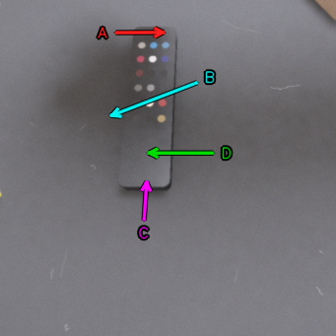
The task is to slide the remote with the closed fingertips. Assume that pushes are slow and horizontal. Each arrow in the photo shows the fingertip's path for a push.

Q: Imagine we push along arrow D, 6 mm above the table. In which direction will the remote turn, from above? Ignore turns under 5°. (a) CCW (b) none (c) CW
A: c
